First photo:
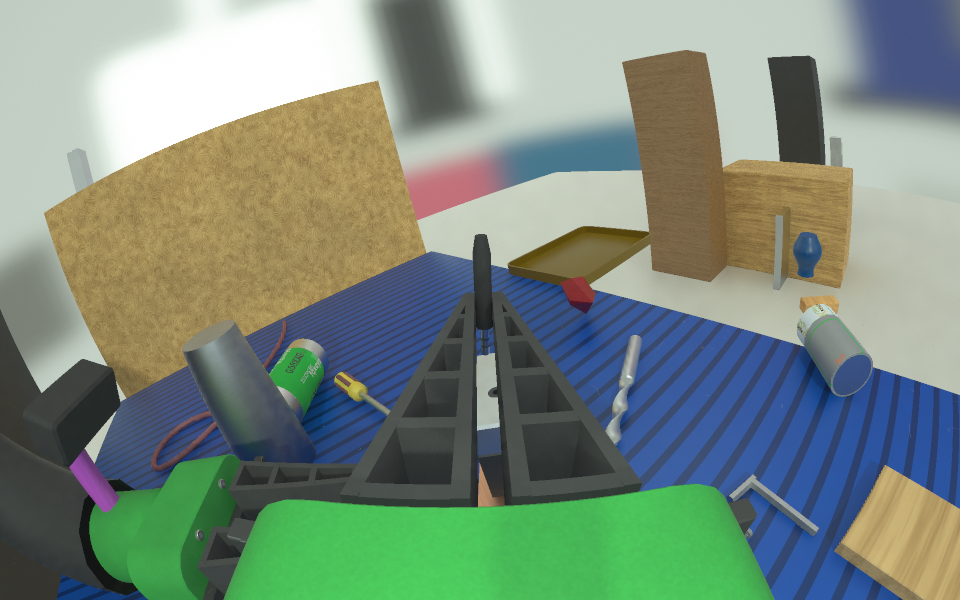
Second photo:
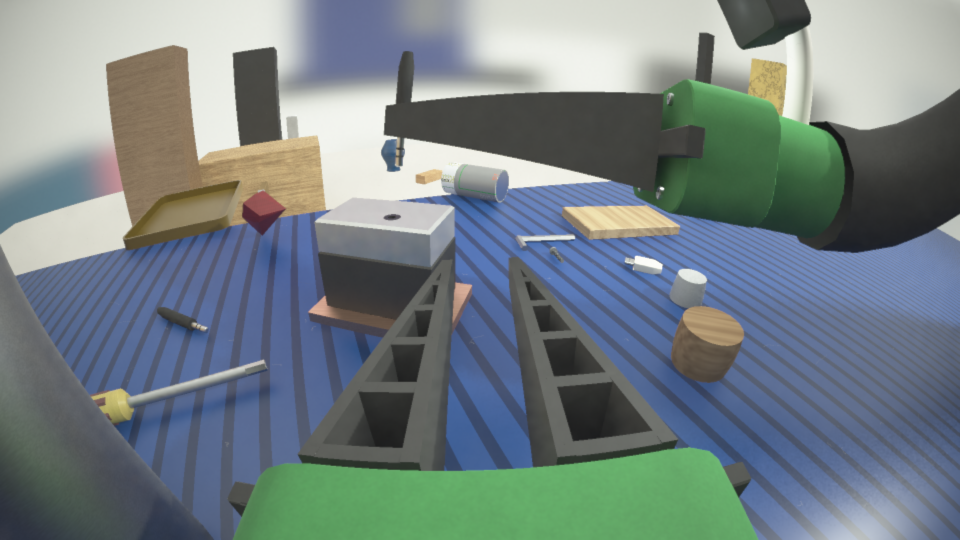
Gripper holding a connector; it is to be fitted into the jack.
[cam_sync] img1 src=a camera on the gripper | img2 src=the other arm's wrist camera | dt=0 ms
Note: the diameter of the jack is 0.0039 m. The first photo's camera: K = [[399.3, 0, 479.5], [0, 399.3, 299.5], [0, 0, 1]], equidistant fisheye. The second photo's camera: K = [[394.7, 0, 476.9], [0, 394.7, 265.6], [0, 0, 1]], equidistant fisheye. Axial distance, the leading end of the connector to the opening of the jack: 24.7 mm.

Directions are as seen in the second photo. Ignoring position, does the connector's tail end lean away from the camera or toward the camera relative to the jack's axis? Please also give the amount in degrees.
away, 10°
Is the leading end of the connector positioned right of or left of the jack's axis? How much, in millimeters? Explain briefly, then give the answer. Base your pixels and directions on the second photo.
Lower end at [398, 166], jack at [392, 217]
Gap along the axis ≈ 24.7 mm
Pushed straight in, it lands at [401, 217]
Its miss has a component of 9.0 px right
Scale that way ≈ 2.1 px/mm
Offset = 9.0 / 2.1 = 4.3 mm
Answer: right, 4.3 mm
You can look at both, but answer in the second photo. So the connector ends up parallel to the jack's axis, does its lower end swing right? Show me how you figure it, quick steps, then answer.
Lower end at [398, 166]
50 mm back along its center line: [407, 58]
If it were straight, that would be at [397, 55]
The difference has a component of 10.7 px right
At about 2.29 px/mm, that's 10.7 / 2.29 = 4.7 mm
Its tail end leans asin(4.7 / 50) = 5° that way, so its lower end points left
Answer: yes
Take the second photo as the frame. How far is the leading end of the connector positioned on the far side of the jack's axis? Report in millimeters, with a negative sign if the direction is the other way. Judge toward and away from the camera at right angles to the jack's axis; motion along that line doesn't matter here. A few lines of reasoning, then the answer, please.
The second photo: lower end at [398, 166], jack at [392, 217]
The first photo: lower end at [485, 354], jack at [496, 392]
Let g be the gap along the axis, d the offset away from the second photo's camera, and s the offset to the right in the second photo
s ≈ 4.3 mm
In the second photo it looks 22.7 mm out along the axis: 0.94 g + 0.34 d = 22.7
In the first photo it looks -0.2 mm across the axis (right is positive): 0.96 d + 0.28 s = -0.2
Solving: g = 24.7 mm, d = -1.5 mm
Answer: -1.5
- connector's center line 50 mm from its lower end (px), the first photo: [481, 243]
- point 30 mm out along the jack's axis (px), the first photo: [481, 339]
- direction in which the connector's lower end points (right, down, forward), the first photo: [0.04, 0.91, 0.42]
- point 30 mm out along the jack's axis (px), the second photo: [389, 155]
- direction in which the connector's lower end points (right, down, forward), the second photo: [-0.08, 0.96, 0.28]
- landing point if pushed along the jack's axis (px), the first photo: [497, 397]
